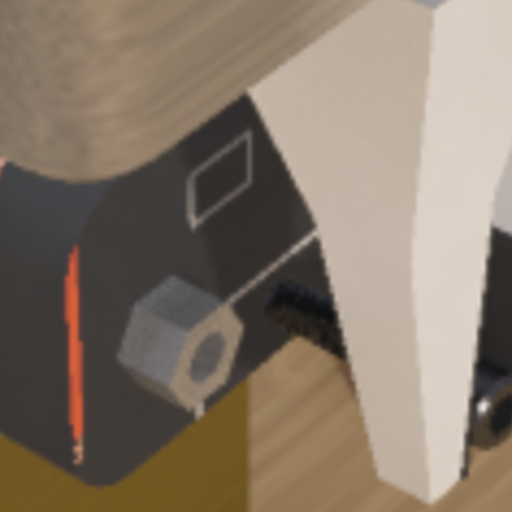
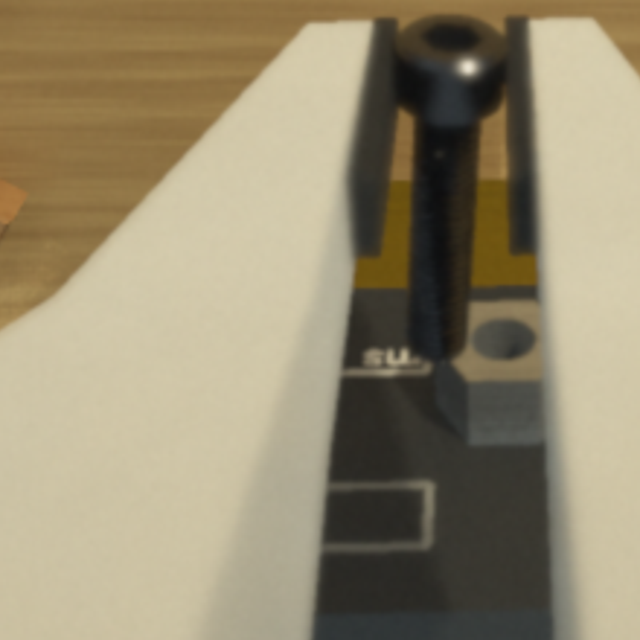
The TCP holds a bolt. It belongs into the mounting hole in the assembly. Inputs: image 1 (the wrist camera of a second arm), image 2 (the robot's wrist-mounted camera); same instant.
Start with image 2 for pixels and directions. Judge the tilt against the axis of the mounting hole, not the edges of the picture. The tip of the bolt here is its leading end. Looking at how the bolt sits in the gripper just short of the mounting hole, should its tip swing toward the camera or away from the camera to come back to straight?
Its tip should swing 4° toward the camera.
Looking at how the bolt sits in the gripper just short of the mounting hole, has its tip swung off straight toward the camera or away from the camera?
Its tip has swung 4° away from the camera.
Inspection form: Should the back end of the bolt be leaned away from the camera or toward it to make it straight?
The back end should be leaned 4° away from the camera.
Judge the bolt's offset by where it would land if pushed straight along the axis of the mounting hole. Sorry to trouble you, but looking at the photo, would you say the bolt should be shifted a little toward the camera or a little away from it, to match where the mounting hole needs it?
away
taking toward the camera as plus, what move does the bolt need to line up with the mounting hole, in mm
-7.8 mm
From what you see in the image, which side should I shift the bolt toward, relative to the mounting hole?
The right
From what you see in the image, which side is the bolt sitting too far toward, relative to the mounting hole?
The left
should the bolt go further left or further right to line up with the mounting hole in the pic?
further right
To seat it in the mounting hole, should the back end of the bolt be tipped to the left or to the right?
left
